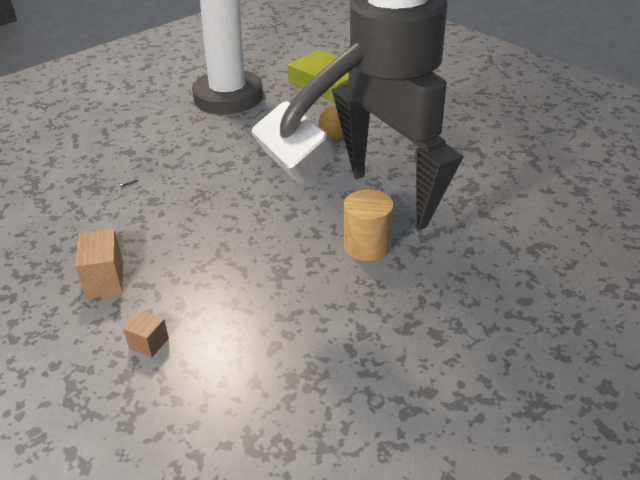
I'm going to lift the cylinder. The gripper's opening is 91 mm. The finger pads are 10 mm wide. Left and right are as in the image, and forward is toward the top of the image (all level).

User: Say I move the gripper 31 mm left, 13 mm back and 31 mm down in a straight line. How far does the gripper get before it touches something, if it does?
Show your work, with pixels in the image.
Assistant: Path of the gripper's tip: (388, 201) to (355, 236)
Height above the table: 43 mm to 12 mm
Nothing is in the way.
Answer: All the way
